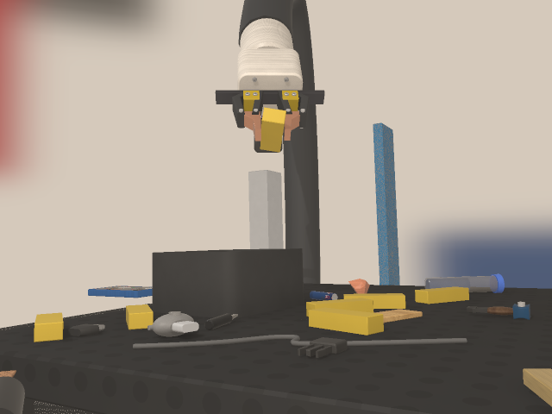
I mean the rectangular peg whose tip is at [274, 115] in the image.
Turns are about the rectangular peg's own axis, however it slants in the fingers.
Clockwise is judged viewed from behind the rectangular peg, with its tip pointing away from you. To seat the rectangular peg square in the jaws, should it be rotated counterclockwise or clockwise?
clockwise
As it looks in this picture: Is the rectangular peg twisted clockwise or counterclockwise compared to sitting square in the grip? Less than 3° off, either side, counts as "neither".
clockwise
